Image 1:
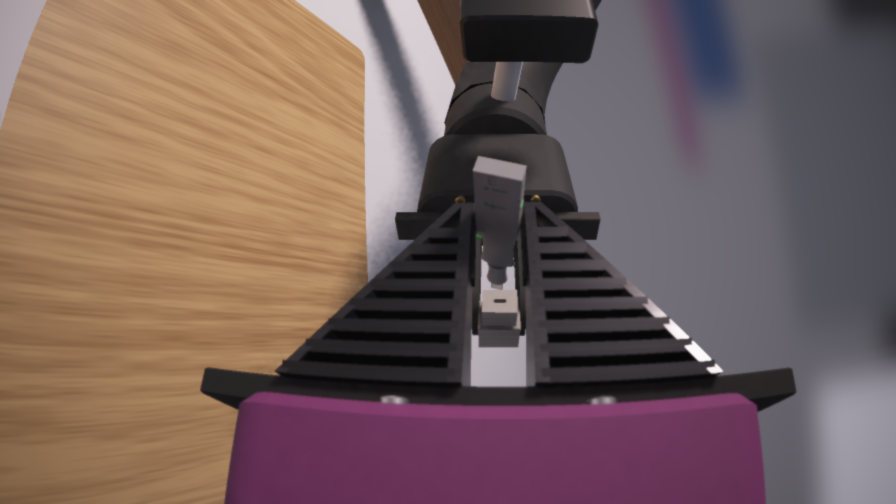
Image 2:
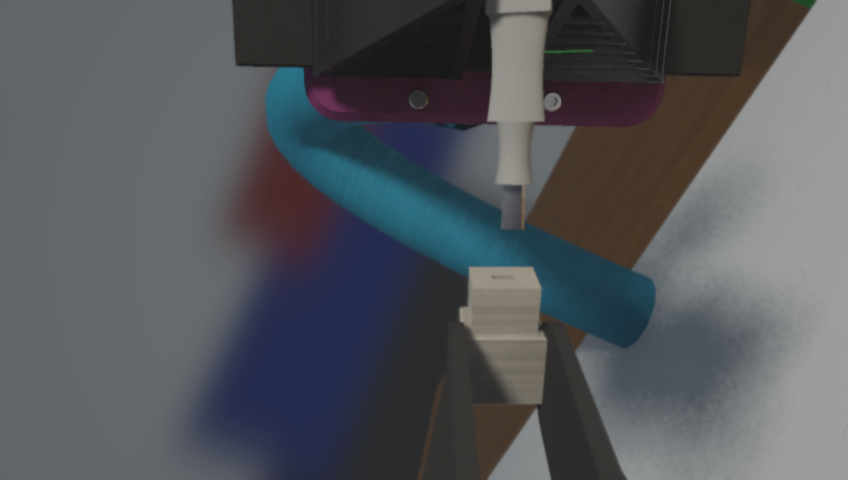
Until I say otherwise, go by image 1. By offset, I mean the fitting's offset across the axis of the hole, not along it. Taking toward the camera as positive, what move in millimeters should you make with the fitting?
-0.8 mm

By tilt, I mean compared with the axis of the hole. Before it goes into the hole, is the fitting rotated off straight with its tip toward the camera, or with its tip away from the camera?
It's rotated with its tip away from the camera.

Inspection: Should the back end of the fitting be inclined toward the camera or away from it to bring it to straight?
The back end should be inclined 10° away from the camera.

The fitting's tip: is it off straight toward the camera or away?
Away, by 10°.

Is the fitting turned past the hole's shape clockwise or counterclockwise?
clockwise

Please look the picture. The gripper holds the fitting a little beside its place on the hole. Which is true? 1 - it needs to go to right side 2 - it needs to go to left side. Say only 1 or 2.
1

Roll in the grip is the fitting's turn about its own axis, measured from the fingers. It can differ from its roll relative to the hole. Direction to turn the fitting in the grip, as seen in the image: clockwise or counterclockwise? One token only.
counterclockwise

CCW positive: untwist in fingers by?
+15°

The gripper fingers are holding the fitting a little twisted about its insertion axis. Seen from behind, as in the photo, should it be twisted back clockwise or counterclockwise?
Counterclockwise
